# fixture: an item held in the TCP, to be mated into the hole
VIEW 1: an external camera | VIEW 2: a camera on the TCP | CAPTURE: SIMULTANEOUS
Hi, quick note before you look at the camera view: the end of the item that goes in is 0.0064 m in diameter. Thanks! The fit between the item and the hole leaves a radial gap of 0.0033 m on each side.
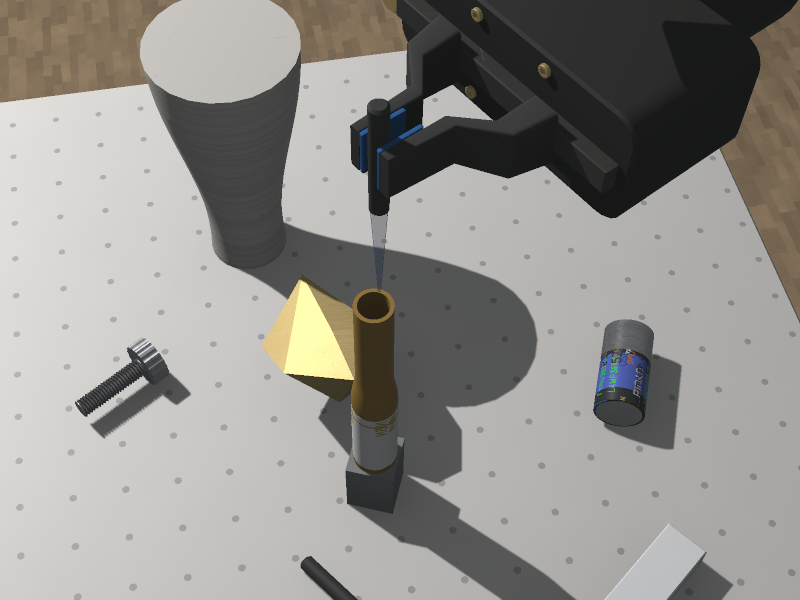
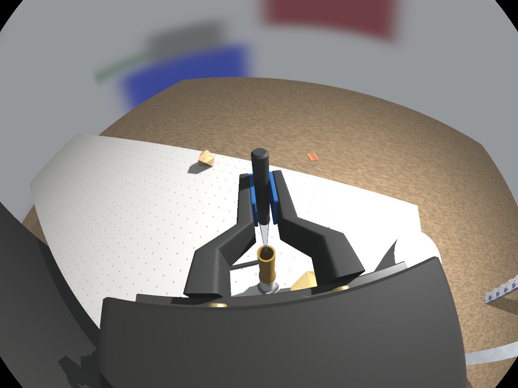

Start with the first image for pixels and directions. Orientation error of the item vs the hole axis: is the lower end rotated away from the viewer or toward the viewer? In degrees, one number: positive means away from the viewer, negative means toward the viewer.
0.0
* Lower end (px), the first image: (379, 290)
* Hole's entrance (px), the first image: (373, 305)
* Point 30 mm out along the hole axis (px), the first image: (373, 259)
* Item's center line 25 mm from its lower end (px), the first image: (379, 251)
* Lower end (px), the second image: (265, 252)
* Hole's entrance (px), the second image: (266, 253)
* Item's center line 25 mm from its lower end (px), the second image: (265, 238)
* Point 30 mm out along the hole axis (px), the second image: (265, 237)
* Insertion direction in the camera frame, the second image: [0.05, 0.65, 0.76]
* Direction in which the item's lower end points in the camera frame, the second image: [0.05, 0.65, 0.76]
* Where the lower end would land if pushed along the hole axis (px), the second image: (266, 255)
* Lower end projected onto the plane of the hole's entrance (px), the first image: (379, 302)
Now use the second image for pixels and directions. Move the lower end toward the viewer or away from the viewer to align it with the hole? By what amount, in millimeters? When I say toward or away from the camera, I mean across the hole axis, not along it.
3 mm away
